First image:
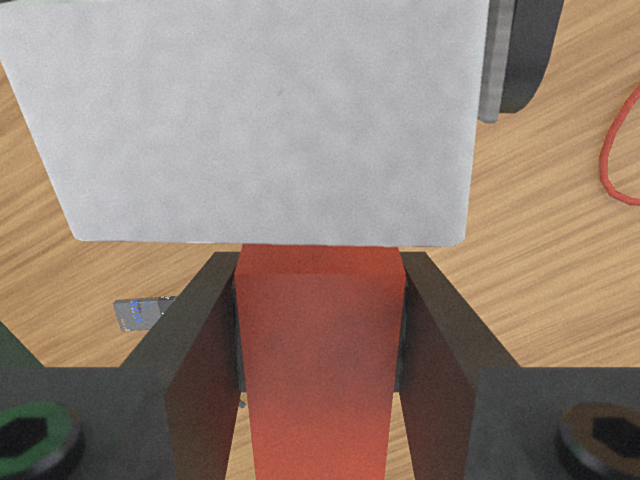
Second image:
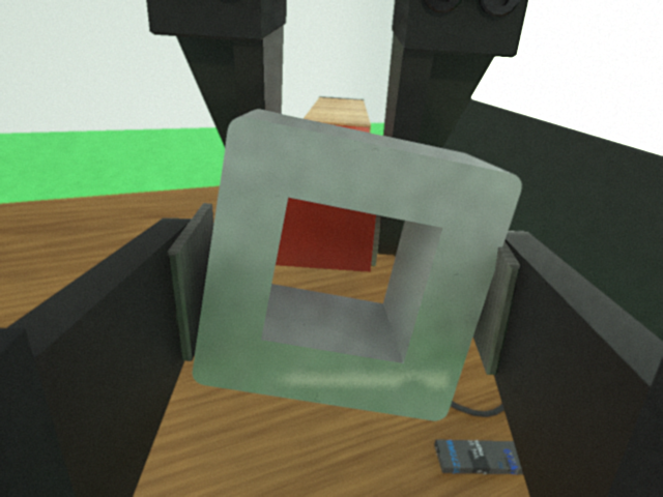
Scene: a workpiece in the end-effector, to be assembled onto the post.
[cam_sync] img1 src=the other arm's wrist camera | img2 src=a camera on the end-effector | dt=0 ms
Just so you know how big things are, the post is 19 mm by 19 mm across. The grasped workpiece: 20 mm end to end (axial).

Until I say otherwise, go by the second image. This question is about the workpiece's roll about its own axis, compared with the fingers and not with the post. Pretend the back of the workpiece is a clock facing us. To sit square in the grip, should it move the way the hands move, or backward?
It should move backward, 10°.
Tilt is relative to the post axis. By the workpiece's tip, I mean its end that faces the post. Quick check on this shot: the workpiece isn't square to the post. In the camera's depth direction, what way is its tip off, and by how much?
Away from the camera, 3°
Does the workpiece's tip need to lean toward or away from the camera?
It needs to lean toward the camera.
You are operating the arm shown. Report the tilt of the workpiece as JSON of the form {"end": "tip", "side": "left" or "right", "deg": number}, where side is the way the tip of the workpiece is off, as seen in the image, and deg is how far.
{"end": "tip", "side": "left", "deg": 4}
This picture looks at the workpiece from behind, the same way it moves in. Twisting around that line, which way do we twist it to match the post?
Counterclockwise.
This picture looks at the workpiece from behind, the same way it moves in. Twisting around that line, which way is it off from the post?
Clockwise.
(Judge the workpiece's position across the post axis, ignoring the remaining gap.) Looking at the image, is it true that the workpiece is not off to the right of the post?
No
